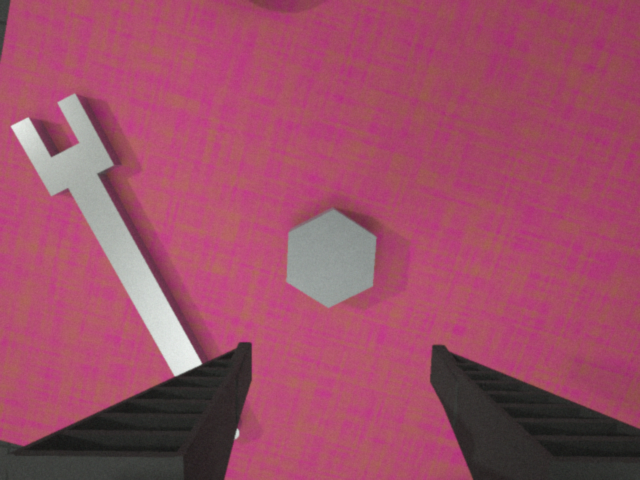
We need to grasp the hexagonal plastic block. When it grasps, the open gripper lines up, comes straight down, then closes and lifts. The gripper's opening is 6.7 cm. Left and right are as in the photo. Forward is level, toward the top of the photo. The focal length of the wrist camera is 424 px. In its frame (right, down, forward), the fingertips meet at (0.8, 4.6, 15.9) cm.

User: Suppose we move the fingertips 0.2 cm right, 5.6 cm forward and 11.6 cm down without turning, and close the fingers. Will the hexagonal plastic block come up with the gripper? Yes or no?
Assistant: No

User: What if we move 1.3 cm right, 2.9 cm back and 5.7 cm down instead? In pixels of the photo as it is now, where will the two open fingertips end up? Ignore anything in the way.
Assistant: (295, 364) and (424, 366)

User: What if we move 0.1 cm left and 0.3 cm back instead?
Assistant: (250, 368) and (427, 370)

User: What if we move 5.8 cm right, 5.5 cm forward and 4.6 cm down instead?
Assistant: (390, 203) and (534, 206)

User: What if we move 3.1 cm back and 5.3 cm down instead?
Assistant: (269, 371) and (400, 373)
